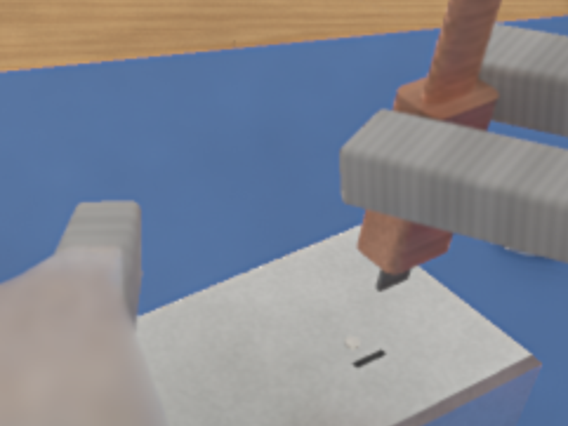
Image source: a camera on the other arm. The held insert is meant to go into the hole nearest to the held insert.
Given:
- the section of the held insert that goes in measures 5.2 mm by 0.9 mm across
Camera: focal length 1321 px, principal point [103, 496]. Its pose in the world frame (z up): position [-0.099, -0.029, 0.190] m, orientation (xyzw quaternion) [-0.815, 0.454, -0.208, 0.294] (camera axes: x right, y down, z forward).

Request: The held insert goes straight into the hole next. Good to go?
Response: Yes. It's lined up and straight, so push it straight in.
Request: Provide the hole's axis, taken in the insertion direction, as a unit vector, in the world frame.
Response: [0.00, 0.00, -1.00]
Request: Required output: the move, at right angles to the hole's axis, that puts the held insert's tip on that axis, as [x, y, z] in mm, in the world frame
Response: [0.0, 0.0, 0.0]
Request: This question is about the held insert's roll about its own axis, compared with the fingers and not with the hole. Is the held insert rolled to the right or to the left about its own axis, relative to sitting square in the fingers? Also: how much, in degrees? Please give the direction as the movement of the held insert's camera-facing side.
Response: left, 17 degrees
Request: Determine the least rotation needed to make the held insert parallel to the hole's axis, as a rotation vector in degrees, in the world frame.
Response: [0, 0, 0]
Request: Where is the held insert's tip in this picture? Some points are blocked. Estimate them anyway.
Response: [391, 284]
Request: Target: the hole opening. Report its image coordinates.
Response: [369, 358]
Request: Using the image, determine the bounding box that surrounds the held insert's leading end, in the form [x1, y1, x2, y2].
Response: [375, 275, 407, 292]
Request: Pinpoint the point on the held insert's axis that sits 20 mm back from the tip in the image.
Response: [432, 145]
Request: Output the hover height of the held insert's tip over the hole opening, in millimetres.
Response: 12.5 mm
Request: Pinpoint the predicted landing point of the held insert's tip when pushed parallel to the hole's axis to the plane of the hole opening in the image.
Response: [369, 358]
